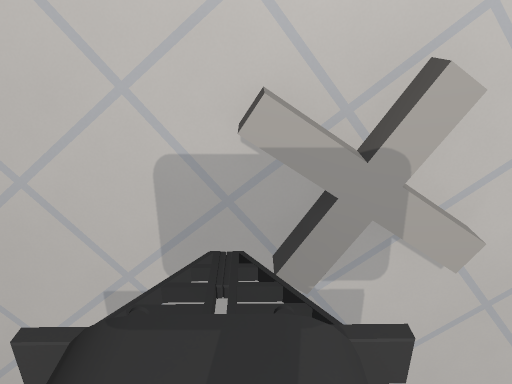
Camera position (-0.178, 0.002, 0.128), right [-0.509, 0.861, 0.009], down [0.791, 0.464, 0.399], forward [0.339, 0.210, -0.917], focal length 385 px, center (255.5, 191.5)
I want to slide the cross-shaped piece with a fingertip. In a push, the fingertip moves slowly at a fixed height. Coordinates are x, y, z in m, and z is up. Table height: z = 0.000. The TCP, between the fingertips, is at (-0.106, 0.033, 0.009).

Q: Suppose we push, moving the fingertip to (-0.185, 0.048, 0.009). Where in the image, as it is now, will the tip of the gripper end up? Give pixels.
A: (395, 86)

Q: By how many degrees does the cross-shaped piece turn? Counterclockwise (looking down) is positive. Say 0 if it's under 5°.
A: -47

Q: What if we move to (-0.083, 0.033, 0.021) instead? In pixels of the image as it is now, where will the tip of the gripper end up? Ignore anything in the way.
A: (193, 322)

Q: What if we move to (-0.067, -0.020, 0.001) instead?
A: (58, 260)

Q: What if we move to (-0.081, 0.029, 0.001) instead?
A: (189, 286)
